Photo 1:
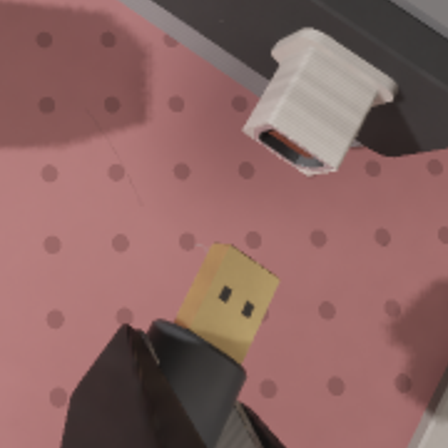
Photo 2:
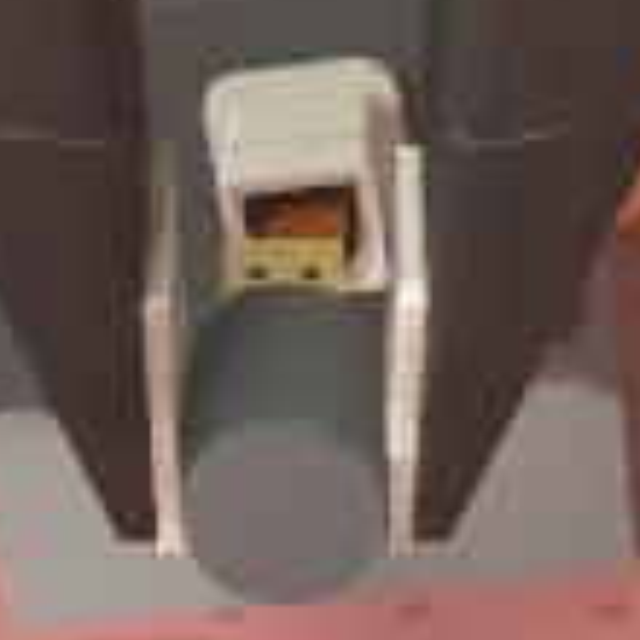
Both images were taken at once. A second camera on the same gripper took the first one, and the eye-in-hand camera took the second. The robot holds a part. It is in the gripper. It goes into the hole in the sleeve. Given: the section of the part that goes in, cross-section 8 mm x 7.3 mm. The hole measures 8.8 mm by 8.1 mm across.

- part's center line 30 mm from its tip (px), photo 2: (284, 512)
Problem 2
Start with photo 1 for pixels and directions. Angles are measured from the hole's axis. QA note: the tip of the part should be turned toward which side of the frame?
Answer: Right
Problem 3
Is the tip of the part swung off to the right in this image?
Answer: No.
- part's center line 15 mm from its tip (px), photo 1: (189, 367)
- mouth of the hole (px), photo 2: (305, 235)
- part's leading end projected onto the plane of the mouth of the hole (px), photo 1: (304, 145)
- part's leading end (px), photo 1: (241, 259)
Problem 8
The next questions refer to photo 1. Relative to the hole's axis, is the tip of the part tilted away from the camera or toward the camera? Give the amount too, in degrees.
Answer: away, 2°
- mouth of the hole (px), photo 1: (288, 149)
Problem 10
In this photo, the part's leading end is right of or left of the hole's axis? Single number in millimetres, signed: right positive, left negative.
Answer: 2
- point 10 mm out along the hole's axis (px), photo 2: (301, 300)
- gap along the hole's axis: 18 mm
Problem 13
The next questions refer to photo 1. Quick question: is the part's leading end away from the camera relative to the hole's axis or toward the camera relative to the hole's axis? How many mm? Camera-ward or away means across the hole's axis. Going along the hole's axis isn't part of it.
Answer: toward, 6 mm
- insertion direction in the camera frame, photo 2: [0.03, -0.55, 0.83]
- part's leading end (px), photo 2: (284, 284)
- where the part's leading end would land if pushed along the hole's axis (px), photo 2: (292, 167)
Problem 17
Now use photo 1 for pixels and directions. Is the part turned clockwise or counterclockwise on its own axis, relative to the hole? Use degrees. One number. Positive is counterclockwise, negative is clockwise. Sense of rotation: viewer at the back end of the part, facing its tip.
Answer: -9
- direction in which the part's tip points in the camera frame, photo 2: [0.00, -0.51, 0.86]
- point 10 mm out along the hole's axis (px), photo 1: (254, 209)
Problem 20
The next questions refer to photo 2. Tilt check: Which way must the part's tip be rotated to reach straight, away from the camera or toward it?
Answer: The tip must be rotated 3° toward the camera.
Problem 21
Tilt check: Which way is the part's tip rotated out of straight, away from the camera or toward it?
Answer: The tip is rotated 3° away from the camera.
